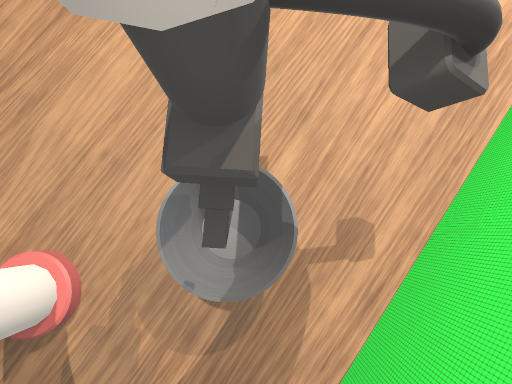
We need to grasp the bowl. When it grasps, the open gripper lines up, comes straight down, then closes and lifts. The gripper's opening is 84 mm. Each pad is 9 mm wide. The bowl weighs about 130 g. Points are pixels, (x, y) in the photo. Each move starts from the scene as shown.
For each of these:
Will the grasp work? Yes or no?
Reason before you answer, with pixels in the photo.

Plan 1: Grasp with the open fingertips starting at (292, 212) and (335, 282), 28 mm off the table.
Way in: a finger hits the bowl at (291, 210).
Answer: No

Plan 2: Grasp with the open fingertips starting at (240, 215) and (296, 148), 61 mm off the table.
Way in: clear.
Between the pads: nothing. They close 3 mm short of it.
Answer: No
